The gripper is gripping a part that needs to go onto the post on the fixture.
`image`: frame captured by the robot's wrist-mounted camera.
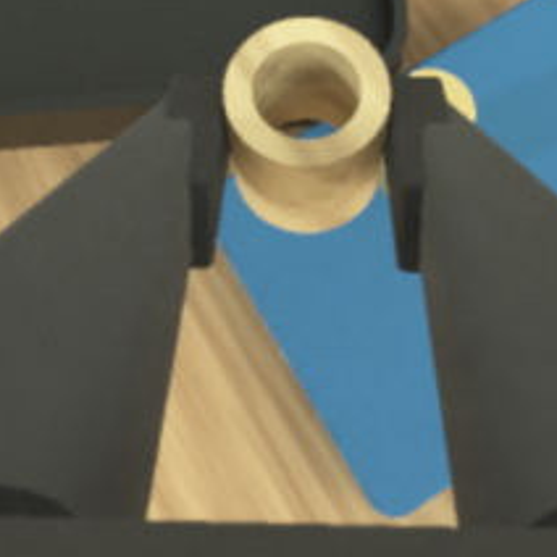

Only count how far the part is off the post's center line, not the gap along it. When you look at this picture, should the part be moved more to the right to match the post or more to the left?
right

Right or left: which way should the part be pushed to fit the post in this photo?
It should be pushed to the right.

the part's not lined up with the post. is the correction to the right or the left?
to the right

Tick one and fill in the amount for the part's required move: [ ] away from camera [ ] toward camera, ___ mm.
Away from camera, 13.2 mm

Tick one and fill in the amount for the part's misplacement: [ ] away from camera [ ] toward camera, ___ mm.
Toward camera, 13.2 mm

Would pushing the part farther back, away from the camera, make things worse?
No

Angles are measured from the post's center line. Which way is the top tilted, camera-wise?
Away from the camera.

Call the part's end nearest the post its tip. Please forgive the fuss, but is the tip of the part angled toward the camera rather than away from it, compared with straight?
Yes

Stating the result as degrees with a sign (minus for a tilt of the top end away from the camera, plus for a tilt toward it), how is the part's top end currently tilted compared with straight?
-8.4°

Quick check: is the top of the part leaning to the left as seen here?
Yes.

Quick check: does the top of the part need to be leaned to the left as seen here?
No.

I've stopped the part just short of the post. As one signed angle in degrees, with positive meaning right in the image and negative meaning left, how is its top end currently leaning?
-2.1°
